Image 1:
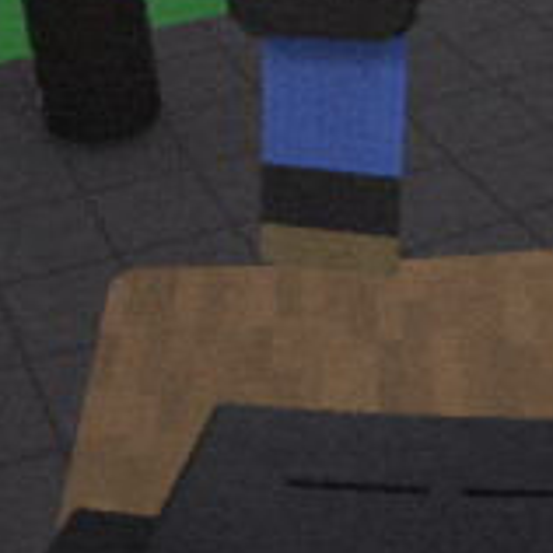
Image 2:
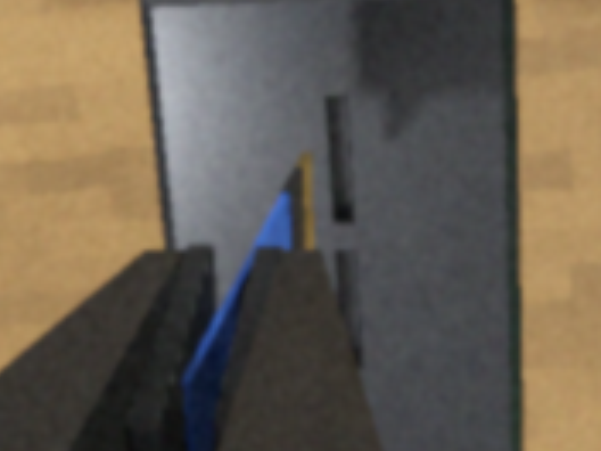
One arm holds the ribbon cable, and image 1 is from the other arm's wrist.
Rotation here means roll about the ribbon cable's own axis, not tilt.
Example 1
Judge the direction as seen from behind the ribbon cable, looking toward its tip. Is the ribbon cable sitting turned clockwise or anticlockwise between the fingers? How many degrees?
0.2° anticlockwise
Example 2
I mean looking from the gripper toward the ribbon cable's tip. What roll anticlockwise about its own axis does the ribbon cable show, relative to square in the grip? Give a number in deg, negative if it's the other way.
0.2
